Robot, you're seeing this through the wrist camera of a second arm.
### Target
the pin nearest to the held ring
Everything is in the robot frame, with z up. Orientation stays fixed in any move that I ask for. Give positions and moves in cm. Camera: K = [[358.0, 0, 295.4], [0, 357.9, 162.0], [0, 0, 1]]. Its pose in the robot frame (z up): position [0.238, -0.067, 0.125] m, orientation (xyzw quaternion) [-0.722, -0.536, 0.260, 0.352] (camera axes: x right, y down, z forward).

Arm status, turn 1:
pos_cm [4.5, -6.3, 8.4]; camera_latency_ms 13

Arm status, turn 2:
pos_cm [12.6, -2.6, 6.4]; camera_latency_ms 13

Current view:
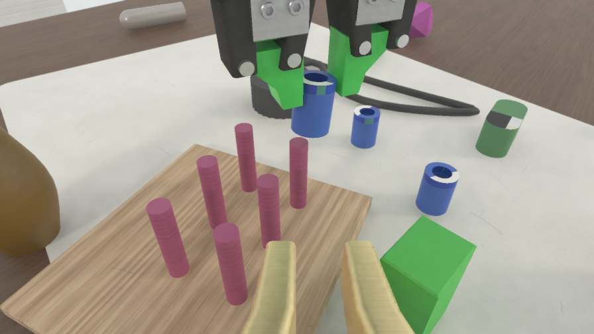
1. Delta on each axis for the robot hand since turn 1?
[8.1, 3.7, -2.0]

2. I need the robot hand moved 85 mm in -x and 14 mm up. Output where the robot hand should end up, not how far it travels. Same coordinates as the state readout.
[4.1, -2.6, 7.8]
